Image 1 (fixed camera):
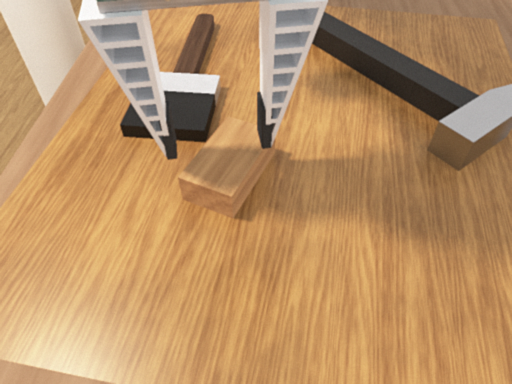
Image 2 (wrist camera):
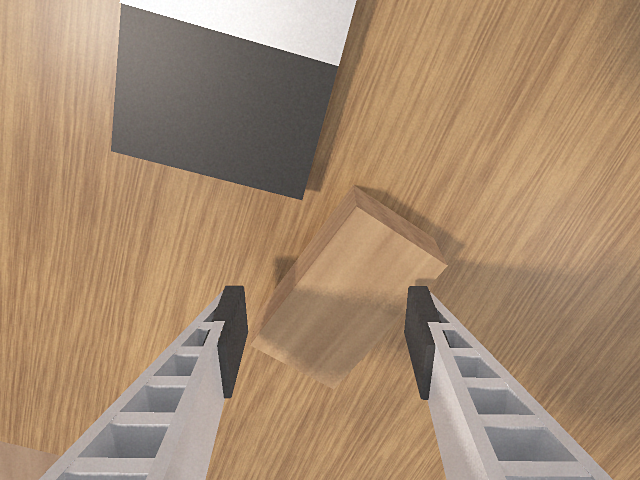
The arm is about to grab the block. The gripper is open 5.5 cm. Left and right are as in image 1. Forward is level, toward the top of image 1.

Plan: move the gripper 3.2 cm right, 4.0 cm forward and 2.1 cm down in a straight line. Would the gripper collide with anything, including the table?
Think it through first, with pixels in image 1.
Path of the gripper's tip: (218, 144) to (265, 128)
Height above the table: 2.8 cm to 0.7 cm
After 1.6 cm, a finger hits the block at (271, 129).
Answer: Yes
